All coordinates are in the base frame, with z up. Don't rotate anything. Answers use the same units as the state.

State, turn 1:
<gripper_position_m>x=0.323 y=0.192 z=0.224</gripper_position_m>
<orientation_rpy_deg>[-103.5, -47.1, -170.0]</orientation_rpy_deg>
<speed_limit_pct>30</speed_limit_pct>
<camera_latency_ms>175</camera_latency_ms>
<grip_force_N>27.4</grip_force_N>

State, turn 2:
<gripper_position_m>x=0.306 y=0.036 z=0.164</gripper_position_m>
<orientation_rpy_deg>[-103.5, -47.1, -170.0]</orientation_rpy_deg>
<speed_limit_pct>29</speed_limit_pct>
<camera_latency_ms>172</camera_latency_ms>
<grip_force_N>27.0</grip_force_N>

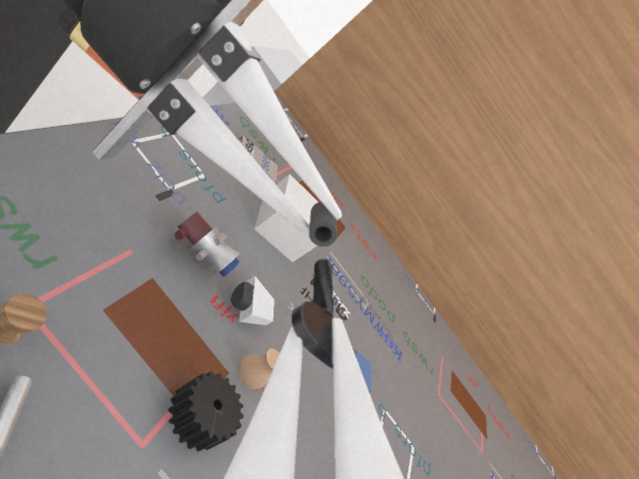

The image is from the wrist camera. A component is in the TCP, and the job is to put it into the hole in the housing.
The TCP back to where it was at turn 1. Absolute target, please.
x=0.323 y=0.192 z=0.224
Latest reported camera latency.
172 ms
